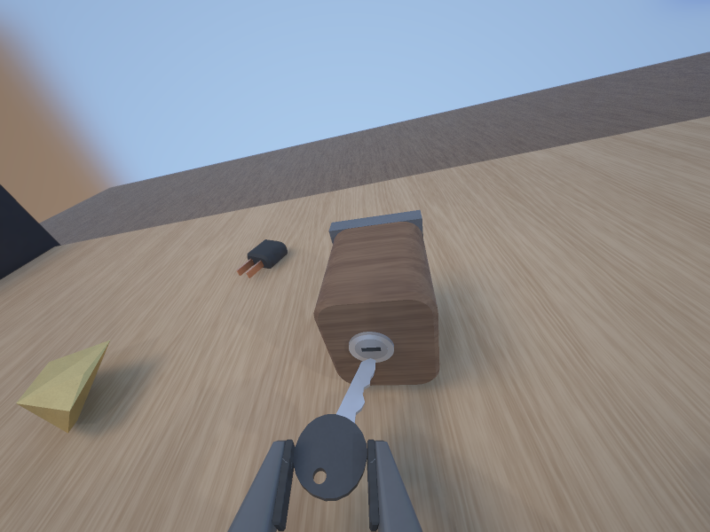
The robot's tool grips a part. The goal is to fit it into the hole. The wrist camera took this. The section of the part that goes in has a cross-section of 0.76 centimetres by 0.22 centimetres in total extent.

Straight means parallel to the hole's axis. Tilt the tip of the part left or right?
Left

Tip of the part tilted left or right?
Right

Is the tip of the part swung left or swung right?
It's swung right.

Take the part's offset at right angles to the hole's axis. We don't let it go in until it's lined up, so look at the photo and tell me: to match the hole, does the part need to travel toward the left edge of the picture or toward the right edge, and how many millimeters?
Toward the left edge, 1 mm

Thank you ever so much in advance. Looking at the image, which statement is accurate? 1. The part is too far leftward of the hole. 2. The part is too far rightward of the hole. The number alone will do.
2

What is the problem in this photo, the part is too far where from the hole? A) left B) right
B

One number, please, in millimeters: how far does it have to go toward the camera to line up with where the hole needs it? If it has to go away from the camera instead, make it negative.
+4 mm

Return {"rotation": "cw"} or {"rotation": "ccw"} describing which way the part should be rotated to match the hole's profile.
{"rotation": "ccw"}

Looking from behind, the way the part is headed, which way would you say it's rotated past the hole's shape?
Clockwise.
